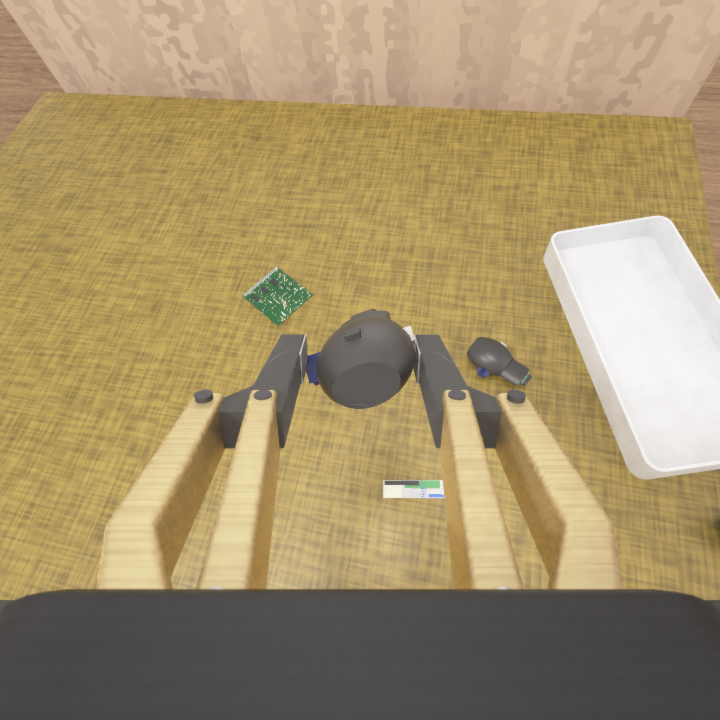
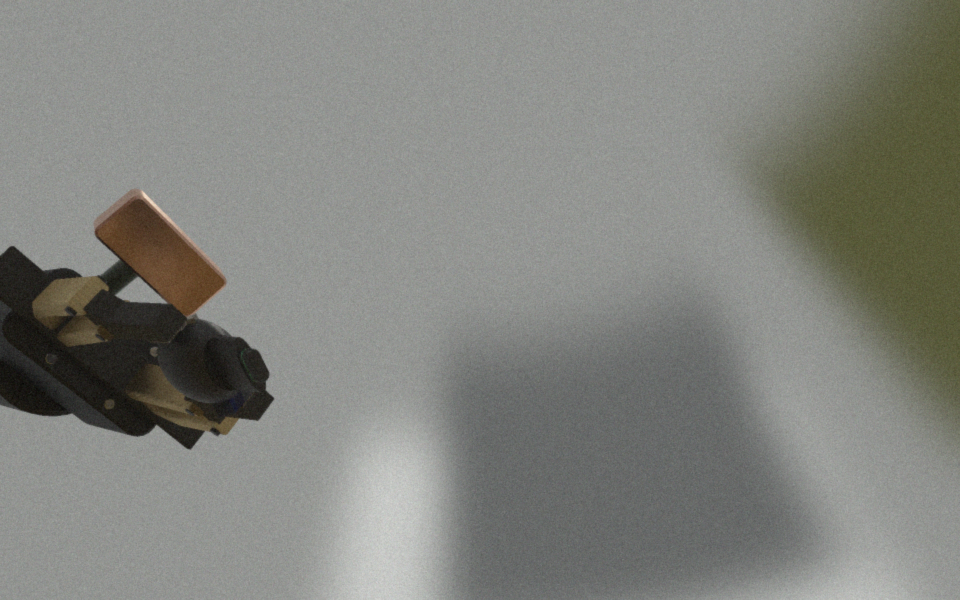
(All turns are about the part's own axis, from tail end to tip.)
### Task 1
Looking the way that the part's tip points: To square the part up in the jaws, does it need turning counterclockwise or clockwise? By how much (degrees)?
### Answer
20° clockwise
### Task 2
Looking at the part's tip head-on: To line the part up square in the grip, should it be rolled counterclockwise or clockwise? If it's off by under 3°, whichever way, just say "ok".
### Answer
counterclockwise
